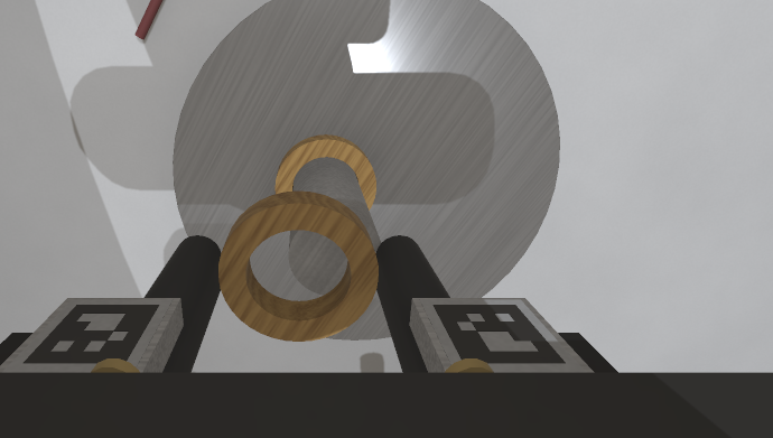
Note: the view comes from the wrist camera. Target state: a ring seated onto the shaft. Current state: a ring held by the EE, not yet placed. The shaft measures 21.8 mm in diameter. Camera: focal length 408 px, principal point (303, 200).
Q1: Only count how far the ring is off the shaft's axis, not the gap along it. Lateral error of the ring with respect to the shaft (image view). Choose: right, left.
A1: Left

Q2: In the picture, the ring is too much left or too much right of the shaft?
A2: Too much left

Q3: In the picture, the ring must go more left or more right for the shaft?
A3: More right
